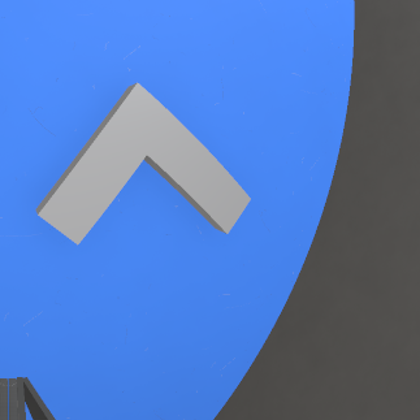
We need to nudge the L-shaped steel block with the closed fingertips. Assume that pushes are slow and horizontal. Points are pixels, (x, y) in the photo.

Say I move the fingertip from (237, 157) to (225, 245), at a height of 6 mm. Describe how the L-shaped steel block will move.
It slides, and turns clockwise by about 25° (seen from above).
